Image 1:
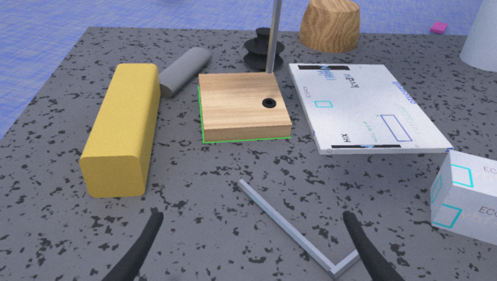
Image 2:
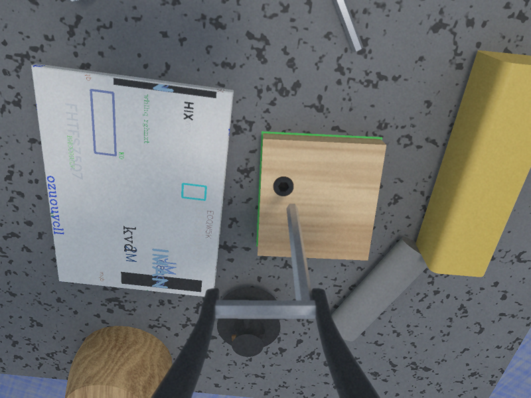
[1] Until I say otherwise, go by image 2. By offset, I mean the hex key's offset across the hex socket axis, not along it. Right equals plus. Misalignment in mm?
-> 3.2 mm
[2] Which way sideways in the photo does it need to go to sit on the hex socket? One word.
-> left
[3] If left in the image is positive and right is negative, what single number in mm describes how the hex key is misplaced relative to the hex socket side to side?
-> -3.2 mm
